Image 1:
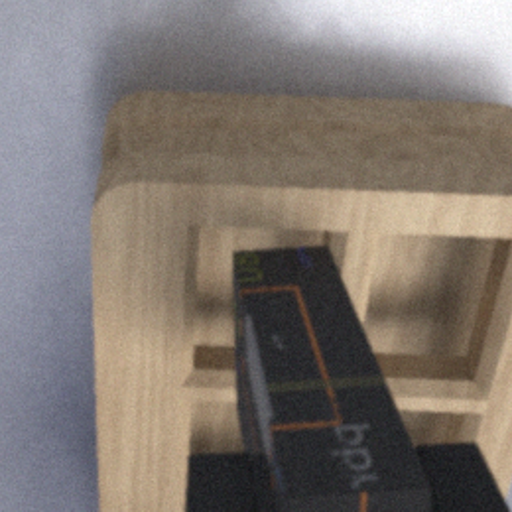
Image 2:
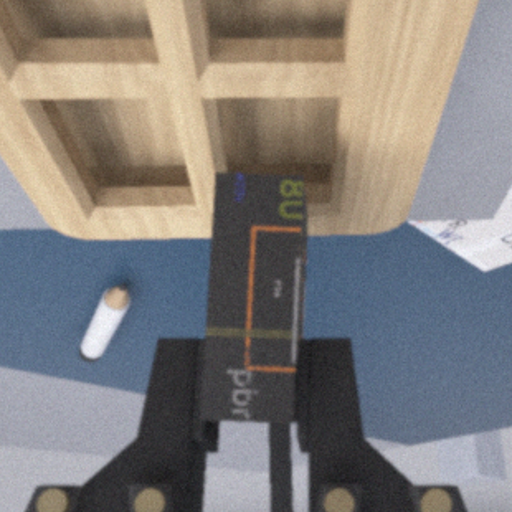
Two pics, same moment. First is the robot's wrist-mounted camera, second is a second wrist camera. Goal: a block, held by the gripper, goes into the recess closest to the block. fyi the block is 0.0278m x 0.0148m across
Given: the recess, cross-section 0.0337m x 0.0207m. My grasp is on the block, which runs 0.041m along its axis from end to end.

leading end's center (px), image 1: (281, 328)
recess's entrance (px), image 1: (259, 314)
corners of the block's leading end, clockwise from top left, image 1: (231, 250), (328, 244), (328, 401), (236, 408)
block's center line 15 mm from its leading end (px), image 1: (302, 404)
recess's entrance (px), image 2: (280, 166)
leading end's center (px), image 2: (266, 199)
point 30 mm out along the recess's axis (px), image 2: (285, 315)
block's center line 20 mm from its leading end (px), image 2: (261, 304)
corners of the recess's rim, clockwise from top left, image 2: (214, 106), (342, 105), (330, 211), (232, 213)
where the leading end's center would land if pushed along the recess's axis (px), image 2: (266, 176)
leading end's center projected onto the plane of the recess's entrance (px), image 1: (278, 300)
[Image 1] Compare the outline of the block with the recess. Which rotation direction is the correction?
Clockwise
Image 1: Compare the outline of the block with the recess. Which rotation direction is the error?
Counterclockwise
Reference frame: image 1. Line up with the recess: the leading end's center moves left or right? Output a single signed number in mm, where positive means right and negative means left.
-3.2
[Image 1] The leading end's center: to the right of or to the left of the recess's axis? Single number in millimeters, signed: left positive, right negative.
-3.2
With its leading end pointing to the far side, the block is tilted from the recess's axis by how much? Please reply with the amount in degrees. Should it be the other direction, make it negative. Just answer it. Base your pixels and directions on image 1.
13
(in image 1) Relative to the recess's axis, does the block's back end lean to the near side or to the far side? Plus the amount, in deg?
near side, 13 degrees
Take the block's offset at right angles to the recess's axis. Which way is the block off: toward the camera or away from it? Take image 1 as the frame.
Toward the camera, 3.0 mm.
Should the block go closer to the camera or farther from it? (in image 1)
Farther
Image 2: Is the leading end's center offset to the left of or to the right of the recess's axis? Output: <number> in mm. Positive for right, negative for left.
-2.7
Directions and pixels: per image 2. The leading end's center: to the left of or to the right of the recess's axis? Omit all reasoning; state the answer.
left
